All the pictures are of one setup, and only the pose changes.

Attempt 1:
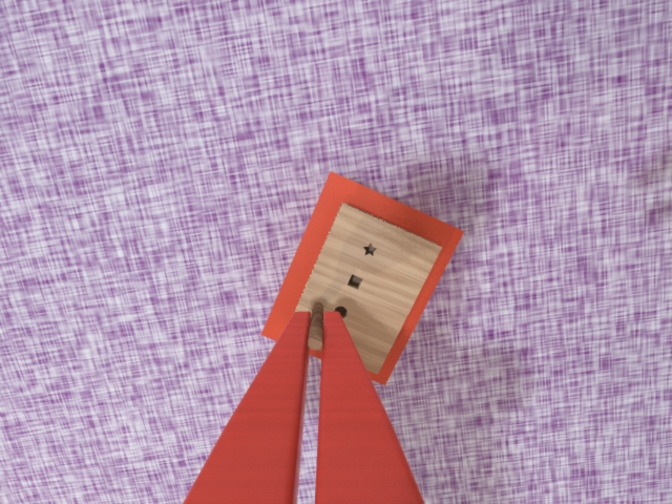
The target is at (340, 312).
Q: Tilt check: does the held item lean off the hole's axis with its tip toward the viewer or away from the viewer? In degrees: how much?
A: Away, 2°
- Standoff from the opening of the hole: 1 mm

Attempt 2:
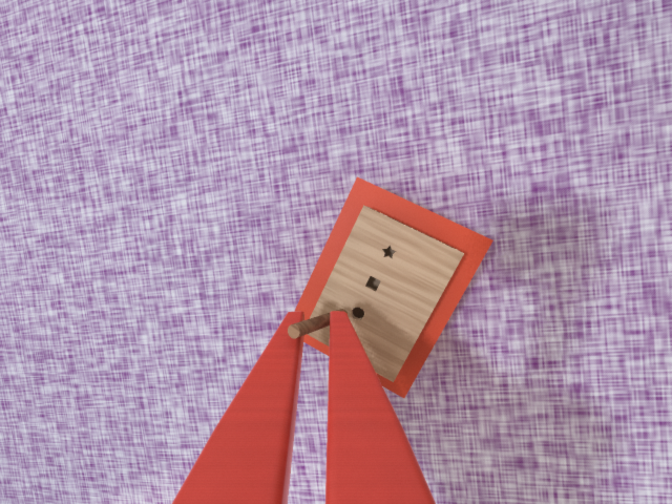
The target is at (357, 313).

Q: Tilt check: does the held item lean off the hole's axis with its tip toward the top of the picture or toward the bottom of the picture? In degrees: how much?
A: Down, 5°
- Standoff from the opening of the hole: 5 mm

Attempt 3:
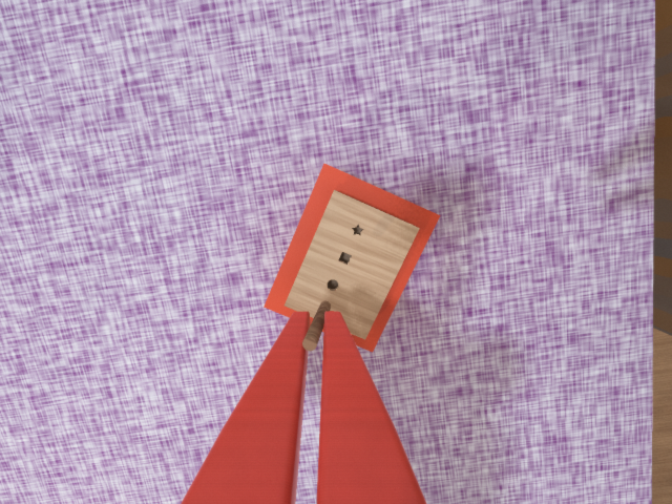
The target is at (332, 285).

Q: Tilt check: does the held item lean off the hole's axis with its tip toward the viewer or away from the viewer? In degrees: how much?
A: Toward, 1°
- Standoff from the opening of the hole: 24 mm

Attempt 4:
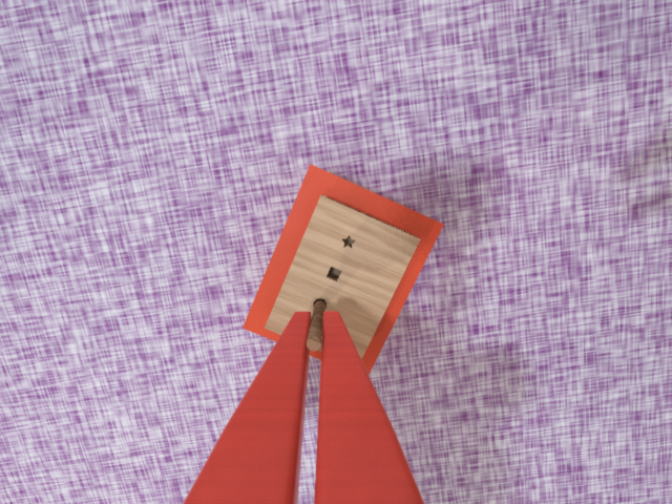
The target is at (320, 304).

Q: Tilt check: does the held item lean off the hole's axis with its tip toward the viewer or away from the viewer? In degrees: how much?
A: 0°
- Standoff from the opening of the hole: 2 mm

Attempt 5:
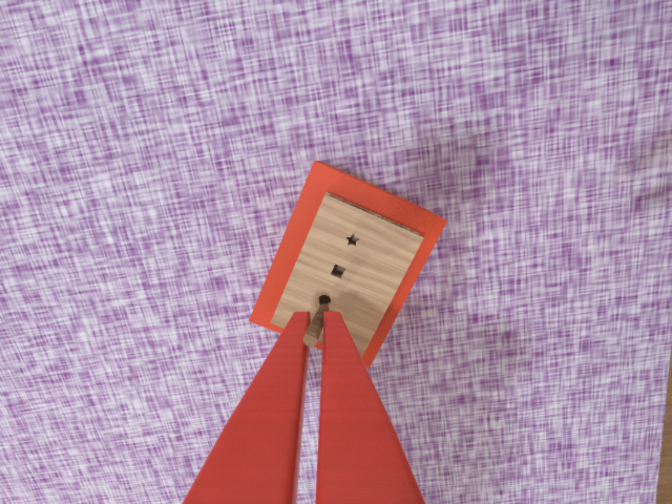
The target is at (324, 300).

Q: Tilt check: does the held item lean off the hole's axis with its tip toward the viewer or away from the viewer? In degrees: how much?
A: Away, 9°
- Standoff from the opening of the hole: 5 mm

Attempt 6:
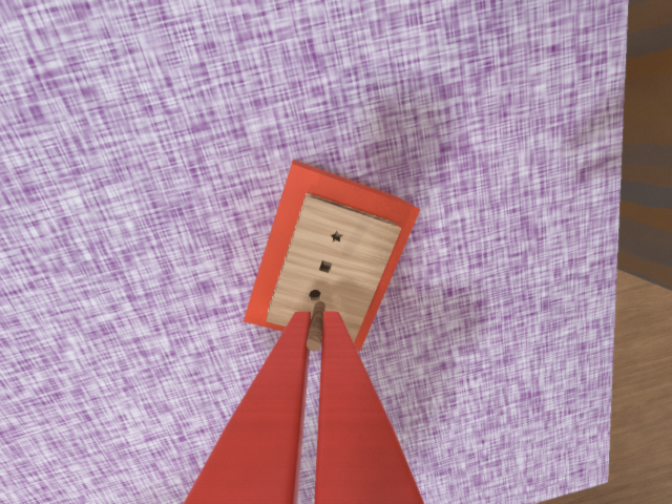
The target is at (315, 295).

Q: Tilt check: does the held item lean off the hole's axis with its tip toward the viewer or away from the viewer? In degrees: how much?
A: Away, 8°
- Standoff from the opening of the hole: 15 mm

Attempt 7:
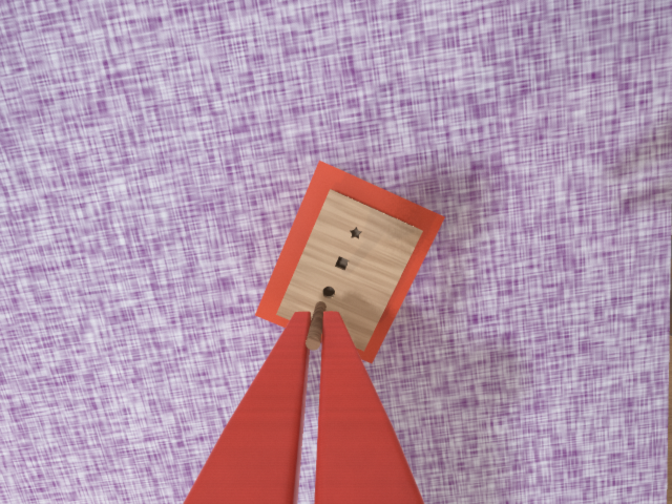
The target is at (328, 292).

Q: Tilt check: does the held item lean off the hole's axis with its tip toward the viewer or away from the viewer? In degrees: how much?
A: Away, 1°
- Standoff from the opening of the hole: 12 mm

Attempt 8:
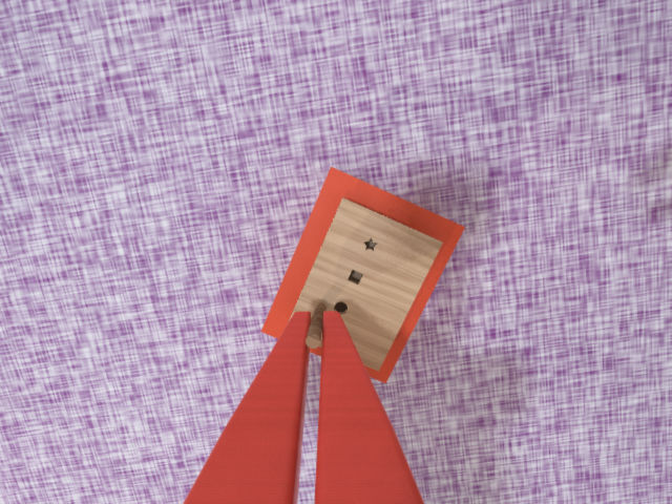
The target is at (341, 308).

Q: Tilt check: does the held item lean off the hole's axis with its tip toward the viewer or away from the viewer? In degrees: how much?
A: Away, 2°
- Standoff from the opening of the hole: 0 mm
